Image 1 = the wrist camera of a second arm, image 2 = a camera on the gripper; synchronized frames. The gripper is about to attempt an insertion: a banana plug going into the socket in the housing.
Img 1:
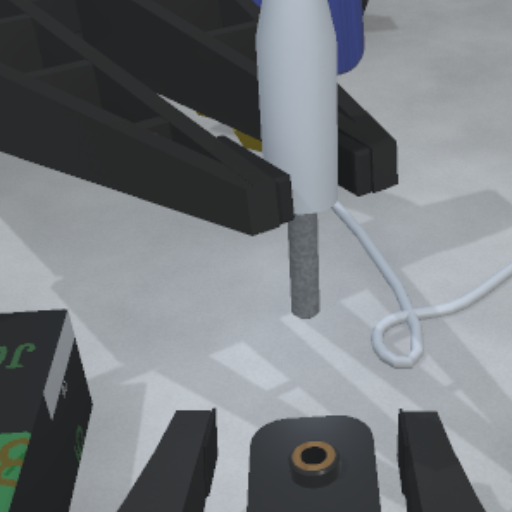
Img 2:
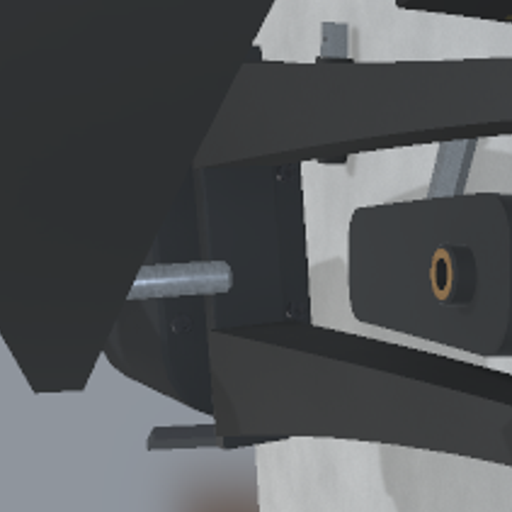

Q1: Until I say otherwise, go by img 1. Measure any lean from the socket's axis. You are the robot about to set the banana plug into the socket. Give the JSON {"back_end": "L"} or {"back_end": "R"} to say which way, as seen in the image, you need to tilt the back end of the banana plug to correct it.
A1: {"back_end": "L"}
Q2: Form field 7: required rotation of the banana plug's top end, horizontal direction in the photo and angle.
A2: Left, 2°
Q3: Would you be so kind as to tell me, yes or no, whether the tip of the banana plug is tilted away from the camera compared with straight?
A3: No
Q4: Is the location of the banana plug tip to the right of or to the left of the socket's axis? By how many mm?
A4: 0 mm
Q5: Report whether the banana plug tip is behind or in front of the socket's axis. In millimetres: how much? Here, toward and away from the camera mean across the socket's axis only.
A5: 1 mm in front
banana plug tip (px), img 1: (305, 313)
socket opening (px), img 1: (313, 455)
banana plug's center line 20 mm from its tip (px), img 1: (301, 183)
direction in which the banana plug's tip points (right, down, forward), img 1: [-0.03, 0.82, 0.57]
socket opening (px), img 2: (441, 274)
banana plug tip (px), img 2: (229, 276)
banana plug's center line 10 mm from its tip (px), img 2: (149, 281)
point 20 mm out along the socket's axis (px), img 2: (294, 271)
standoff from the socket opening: 28 mm
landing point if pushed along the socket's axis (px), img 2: (439, 277)
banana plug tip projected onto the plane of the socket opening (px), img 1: (317, 458)
